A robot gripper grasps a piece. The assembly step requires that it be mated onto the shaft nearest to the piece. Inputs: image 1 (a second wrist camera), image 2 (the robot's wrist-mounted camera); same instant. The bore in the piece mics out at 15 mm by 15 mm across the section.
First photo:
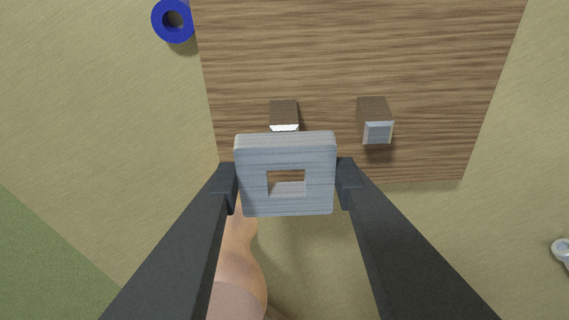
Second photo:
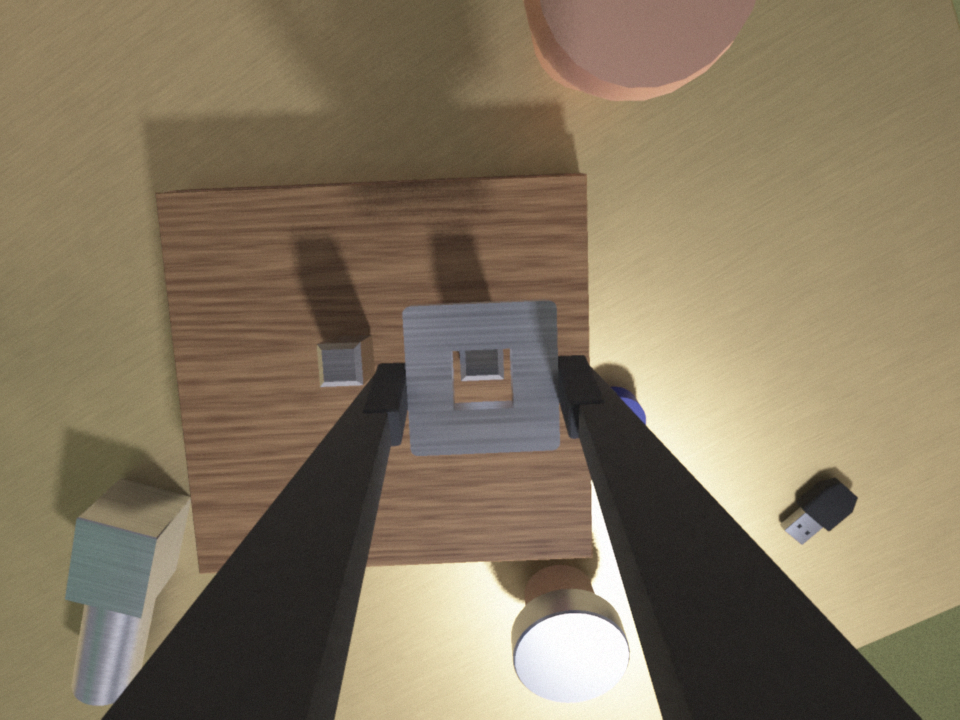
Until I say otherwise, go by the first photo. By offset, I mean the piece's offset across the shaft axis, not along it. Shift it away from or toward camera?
Away
